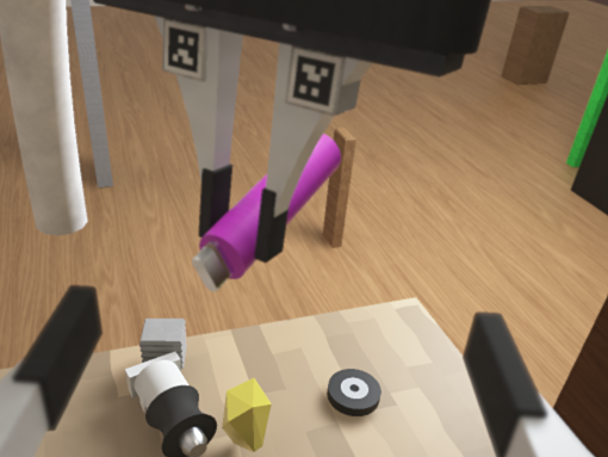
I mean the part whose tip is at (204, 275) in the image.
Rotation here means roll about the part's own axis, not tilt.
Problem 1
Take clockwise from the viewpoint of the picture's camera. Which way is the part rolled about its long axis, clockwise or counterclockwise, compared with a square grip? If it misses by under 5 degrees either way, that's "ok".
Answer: Counterclockwise
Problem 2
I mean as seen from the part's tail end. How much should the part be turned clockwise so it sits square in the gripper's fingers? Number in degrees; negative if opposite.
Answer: -25
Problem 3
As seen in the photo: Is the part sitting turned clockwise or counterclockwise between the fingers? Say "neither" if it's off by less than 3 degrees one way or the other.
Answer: Counterclockwise
